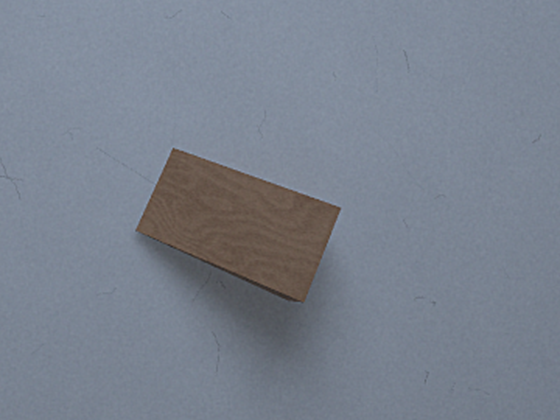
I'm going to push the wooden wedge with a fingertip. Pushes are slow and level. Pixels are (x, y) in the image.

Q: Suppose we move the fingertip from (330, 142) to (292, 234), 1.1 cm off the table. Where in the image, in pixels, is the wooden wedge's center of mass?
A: (254, 230)

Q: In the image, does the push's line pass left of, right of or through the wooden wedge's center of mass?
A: Right of it

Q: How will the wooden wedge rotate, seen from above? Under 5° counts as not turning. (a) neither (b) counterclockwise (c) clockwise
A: c
